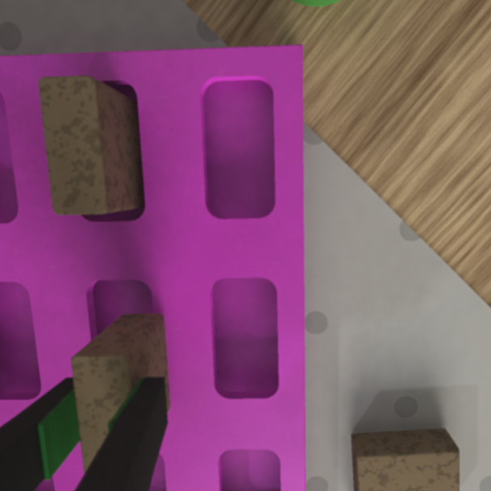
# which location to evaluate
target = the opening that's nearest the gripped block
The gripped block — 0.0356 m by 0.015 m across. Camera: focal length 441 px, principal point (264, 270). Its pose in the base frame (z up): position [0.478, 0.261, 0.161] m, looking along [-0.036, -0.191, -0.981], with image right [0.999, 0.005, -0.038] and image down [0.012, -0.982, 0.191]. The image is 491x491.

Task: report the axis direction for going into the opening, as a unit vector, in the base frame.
[0.00, 0.00, -1.00]
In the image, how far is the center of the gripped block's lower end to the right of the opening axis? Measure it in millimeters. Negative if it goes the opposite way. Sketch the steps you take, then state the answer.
Leading end at (146, 362), opening at (123, 341)
Gap along the axis ≈ 0.2 mm
Pushed straight in, it lands at (146, 362)
Its miss has a component of 22.3 px to the right
Scale that way ≈ 2.86 px/mm
Offset = 22.3 / 2.86 = 7.8 mm
Answer: 7.8
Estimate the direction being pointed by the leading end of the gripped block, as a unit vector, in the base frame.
[0.00, 0.00, -1.00]
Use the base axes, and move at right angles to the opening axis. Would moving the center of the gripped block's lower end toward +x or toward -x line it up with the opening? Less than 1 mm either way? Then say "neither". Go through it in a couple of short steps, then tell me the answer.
Move to the right ≈ -7.8 mm, along [1.00, 0.00, 0.00]
Move toward the bottom of the picture ≈ -7.7 mm, along [0.00, -1.00, 0.00]
x: -7.8 × 1.0 + -7.7 × 0.0 = -7.8 mm
Answer: -x
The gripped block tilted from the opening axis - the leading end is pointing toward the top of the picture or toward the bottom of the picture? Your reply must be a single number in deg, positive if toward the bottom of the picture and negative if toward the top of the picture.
0
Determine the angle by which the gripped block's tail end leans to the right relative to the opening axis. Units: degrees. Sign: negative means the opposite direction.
0
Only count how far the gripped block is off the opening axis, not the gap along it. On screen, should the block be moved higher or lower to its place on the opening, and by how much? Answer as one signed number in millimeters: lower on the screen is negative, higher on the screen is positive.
+7.7 mm
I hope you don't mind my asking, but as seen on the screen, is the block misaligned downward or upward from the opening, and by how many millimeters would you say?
Downward, 7.7 mm
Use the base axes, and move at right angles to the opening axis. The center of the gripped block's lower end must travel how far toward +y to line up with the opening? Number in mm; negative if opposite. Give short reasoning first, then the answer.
Move to the right ≈ -7.8 mm, along [1.00, 0.00, 0.00]
Move toward the bottom of the picture ≈ -7.7 mm, along [0.00, -1.00, 0.00]
y: -7.8 × 0.0 + -7.7 × -1.0 = 7.7 mm
Answer: 7.7
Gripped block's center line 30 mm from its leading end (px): (114, 405)
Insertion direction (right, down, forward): [0.04, -0.19, 0.98]
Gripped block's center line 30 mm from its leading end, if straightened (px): (114, 405)
